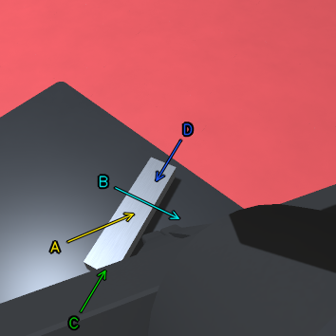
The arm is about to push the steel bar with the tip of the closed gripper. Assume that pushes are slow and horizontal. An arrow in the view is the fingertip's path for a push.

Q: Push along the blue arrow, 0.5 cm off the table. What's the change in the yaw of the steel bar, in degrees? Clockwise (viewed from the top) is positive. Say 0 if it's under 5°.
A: 0

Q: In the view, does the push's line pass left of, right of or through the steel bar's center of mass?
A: Through it

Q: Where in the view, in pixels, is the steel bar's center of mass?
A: (134, 215)

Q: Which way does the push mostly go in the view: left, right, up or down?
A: down
